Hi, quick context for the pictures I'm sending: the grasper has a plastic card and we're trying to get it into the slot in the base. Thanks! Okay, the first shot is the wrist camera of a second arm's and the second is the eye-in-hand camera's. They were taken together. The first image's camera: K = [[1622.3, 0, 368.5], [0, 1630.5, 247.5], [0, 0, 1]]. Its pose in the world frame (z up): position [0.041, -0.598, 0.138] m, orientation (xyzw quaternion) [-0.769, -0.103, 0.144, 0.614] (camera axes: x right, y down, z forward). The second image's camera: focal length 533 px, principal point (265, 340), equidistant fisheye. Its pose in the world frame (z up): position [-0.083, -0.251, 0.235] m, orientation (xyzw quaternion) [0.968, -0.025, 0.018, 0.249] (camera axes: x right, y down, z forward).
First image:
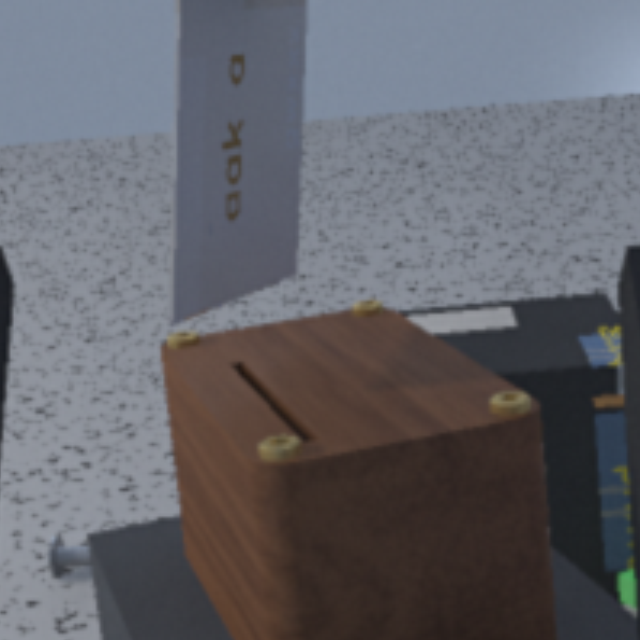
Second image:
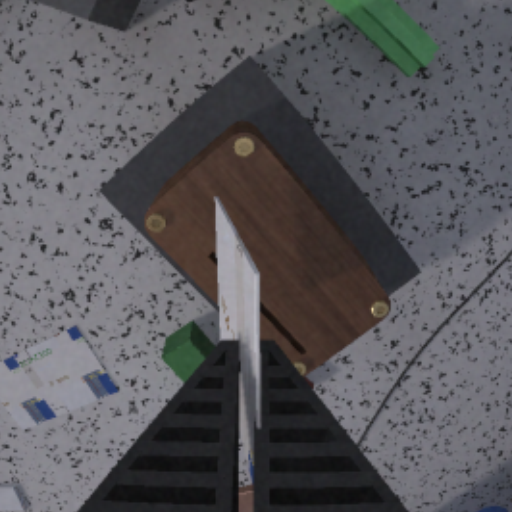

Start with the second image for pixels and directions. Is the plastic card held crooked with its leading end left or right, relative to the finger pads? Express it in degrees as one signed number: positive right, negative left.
-10

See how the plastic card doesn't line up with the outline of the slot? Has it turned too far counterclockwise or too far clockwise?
clockwise

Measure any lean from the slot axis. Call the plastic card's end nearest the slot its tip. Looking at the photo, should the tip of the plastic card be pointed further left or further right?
It should be pointed further right.

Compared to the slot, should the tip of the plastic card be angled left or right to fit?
Right.

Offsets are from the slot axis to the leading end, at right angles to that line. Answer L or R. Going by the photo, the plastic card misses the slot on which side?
L

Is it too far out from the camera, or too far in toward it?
Too far in toward the camera, 18.8 mm.

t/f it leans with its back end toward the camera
true

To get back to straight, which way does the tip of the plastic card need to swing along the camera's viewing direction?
Toward the camera
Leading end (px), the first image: (237, 298)
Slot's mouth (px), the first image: (270, 398)
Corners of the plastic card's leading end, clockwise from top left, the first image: (172, 324), (290, 275), (294, 276), (176, 325)
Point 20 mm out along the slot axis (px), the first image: (258, 292)
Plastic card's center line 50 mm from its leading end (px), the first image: (245, 40)
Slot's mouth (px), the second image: (259, 306)
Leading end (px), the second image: (218, 274)
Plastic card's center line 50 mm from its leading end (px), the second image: (236, 332)
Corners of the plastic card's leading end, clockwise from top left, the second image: (215, 200), (217, 200), (222, 342), (220, 342)
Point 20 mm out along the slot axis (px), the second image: (262, 330)
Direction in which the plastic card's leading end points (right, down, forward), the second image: [-0.17, -0.41, 0.89]
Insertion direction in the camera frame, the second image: [-0.05, -0.48, 0.88]
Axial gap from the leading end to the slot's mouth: 13.9 mm
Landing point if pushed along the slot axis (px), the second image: (220, 260)
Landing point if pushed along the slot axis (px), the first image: (245, 367)

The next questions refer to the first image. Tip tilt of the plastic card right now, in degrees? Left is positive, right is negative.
+8°

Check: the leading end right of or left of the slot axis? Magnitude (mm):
Left, 4.0 mm

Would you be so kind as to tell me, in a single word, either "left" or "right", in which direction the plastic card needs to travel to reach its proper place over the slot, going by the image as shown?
right
